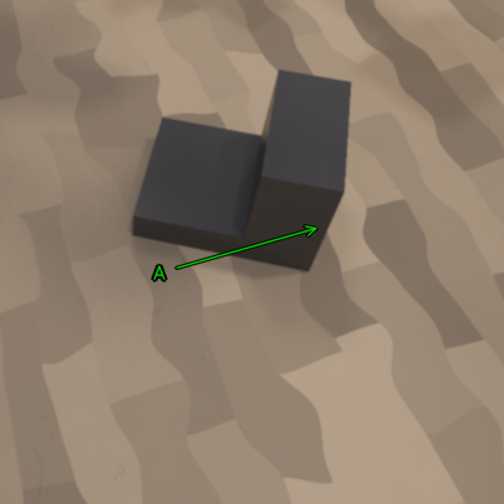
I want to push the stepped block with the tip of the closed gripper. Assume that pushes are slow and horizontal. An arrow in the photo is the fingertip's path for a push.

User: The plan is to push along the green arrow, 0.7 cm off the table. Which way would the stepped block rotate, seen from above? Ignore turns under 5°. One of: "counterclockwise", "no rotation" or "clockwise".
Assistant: counterclockwise
